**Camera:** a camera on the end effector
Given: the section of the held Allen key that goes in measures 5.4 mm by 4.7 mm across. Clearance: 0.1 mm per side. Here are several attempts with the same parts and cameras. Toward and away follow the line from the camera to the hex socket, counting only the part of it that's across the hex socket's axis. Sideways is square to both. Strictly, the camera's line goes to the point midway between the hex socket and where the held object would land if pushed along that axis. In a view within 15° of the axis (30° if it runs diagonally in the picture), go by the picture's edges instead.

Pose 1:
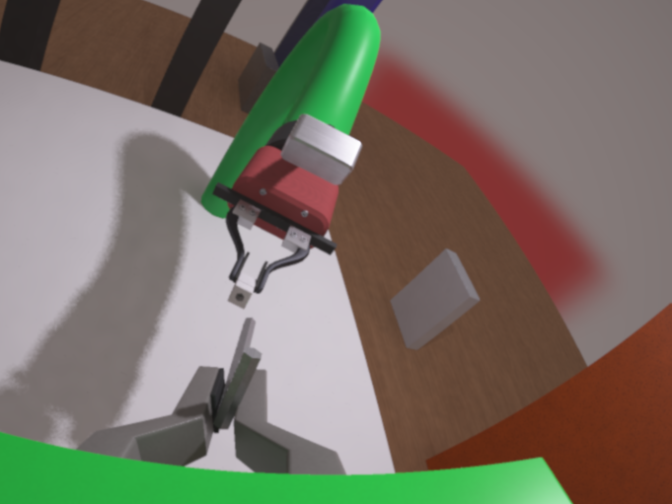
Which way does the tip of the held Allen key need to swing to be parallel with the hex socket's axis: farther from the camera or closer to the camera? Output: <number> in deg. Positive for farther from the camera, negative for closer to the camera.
-2
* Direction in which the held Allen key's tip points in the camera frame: [0.02, -0.31, 0.95]
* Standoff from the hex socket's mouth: 60.1 mm

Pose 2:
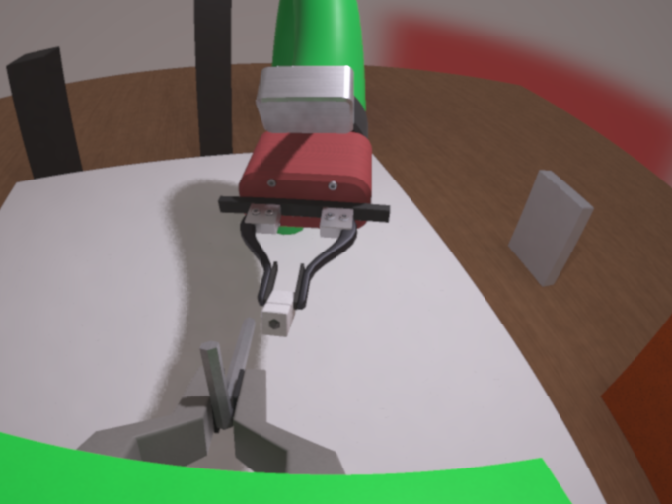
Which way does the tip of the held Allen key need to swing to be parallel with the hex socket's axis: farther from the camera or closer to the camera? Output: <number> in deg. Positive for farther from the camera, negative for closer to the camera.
-7
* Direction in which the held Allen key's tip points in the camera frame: [0.02, -0.31, 0.95]
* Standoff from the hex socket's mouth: 0.5 mm

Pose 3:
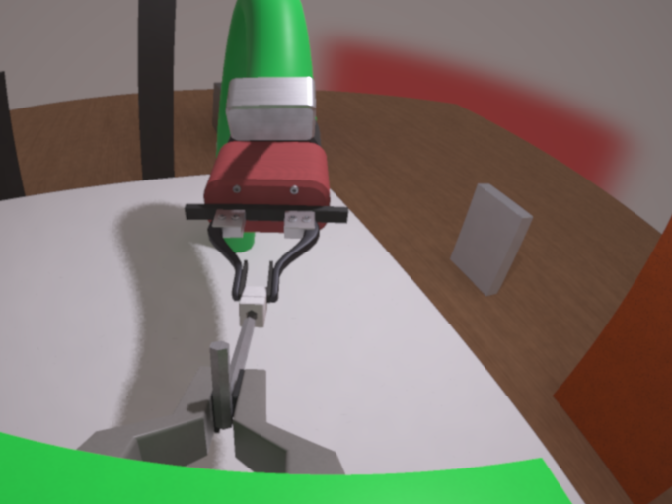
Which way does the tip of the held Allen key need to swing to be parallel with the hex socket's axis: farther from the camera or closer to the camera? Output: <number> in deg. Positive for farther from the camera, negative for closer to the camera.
0
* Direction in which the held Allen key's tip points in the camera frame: [0.02, -0.31, 0.95]
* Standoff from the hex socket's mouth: 7.3 mm

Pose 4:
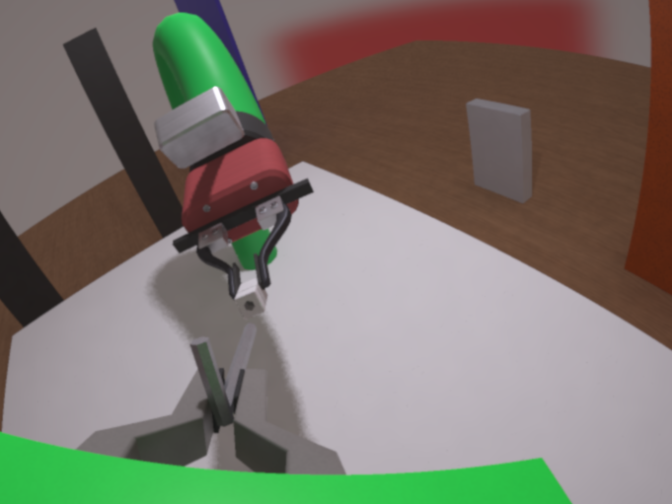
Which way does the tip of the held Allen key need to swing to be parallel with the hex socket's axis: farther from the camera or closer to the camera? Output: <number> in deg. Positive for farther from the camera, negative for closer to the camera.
-3
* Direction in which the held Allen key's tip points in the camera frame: [0.03, -0.25, 0.97]
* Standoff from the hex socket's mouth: 23.9 mm

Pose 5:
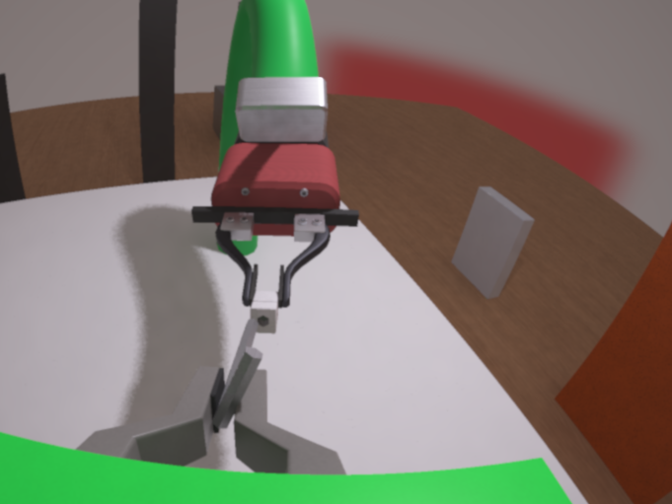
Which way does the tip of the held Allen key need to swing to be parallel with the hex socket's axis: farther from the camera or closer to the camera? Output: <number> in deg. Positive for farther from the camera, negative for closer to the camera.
0
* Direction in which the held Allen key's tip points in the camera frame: [0.04, -0.29, 0.96]
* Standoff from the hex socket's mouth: 2.3 mm

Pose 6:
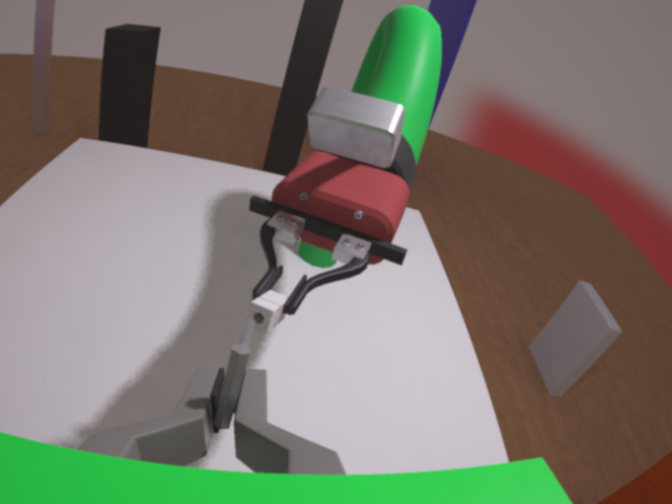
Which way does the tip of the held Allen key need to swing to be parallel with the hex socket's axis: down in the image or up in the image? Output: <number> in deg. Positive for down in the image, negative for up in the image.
+6
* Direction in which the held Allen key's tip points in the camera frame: [0.02, -0.31, 0.95]
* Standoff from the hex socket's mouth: 4.7 mm

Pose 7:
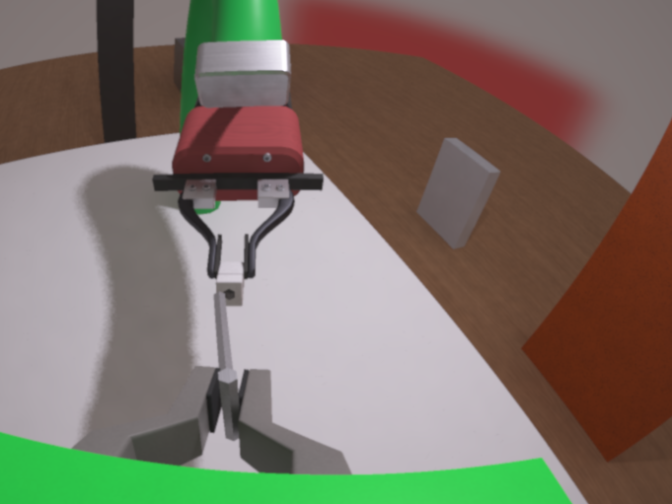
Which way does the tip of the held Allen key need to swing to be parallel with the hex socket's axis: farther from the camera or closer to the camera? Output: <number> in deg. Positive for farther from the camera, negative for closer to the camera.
+7
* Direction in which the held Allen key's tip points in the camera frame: [-0.19, -0.54, 0.82]
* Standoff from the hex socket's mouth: 6.4 mm
